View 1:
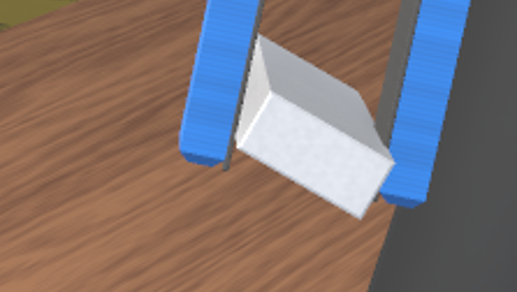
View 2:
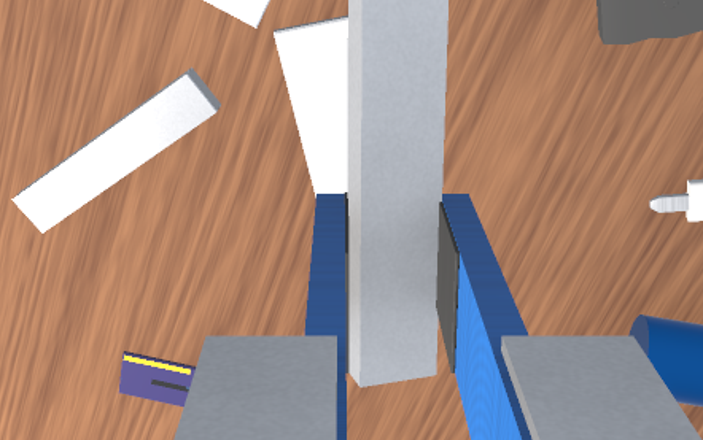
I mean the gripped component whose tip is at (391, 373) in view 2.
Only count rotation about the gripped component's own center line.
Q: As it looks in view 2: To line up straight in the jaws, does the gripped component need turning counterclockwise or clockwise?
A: clockwise

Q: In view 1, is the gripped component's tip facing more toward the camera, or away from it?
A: toward
